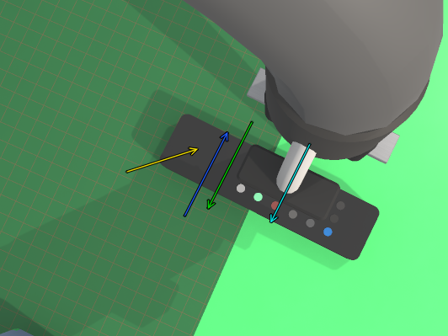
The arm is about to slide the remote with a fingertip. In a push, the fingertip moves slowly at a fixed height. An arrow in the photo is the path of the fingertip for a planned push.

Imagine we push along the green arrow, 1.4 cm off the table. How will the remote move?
It slides, and turns counterclockwise by about 40° (seen from above).
